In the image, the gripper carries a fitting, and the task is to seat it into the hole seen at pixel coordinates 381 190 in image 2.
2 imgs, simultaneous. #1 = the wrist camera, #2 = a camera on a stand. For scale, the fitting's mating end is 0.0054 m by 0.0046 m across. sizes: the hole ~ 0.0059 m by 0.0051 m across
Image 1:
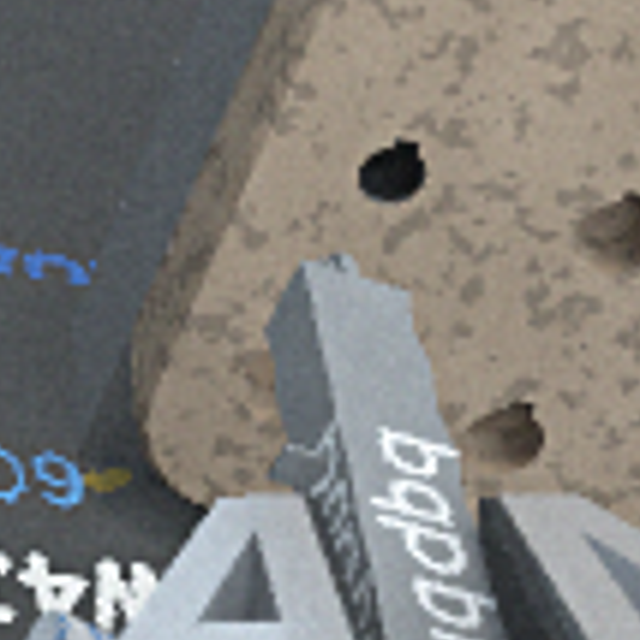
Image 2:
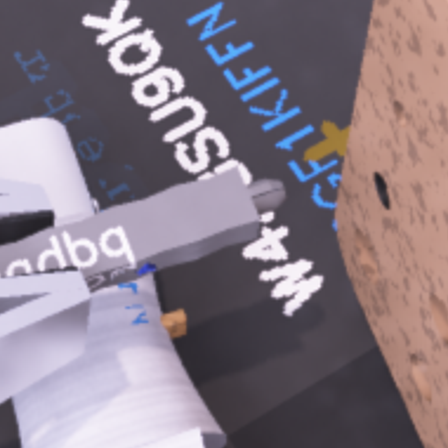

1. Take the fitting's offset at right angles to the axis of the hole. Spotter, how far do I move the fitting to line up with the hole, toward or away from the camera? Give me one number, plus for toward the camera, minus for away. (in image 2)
+5.3 mm
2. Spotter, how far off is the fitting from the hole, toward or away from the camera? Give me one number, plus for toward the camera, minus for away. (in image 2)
-5.3 mm
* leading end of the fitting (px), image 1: x=325, y=271
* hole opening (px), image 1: x=391, y=176
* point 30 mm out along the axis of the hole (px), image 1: x=466, y=411
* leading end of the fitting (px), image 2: x=282, y=190
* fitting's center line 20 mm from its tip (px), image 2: x=144, y=236
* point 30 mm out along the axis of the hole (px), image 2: x=174, y=262
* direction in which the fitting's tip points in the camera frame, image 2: [0.93, -0.31, 0.21]
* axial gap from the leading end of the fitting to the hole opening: 1.19 cm
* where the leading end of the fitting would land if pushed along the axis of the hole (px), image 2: x=362, y=163
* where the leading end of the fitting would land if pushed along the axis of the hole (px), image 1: x=306, y=188
